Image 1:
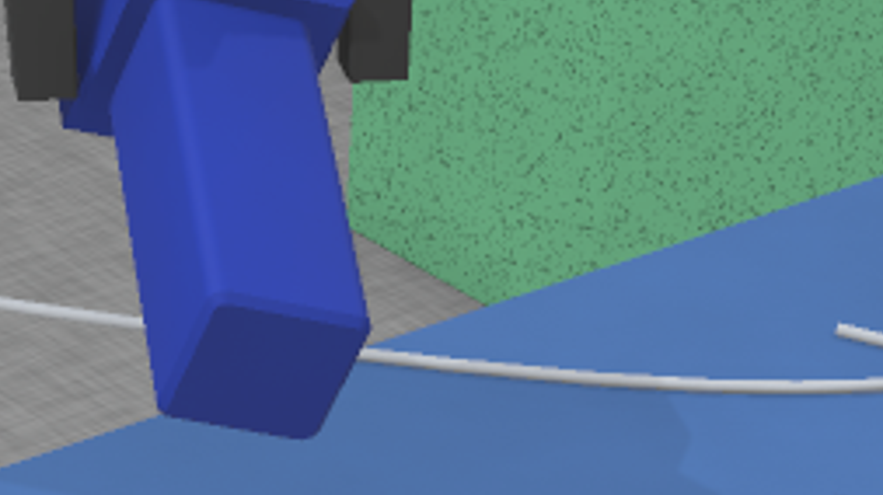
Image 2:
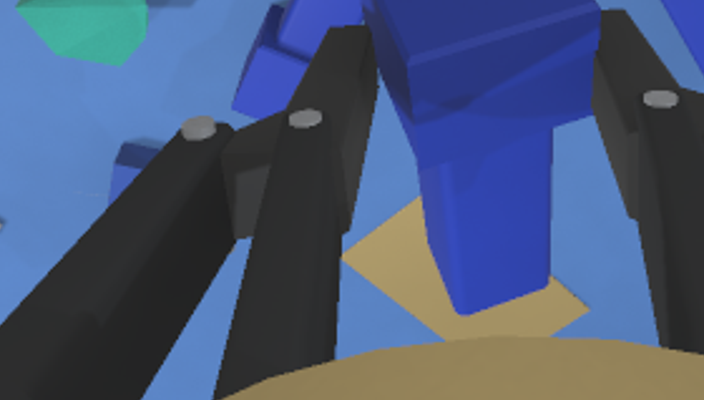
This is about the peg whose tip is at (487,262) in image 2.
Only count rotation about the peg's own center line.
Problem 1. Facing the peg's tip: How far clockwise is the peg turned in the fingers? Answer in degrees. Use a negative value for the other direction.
19

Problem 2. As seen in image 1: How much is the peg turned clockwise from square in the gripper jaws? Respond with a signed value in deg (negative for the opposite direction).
19

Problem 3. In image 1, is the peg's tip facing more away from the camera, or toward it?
toward

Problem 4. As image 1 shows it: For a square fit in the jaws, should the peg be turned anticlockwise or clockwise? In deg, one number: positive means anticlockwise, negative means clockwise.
19

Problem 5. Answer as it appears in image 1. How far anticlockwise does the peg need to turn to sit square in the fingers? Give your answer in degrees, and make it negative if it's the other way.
19
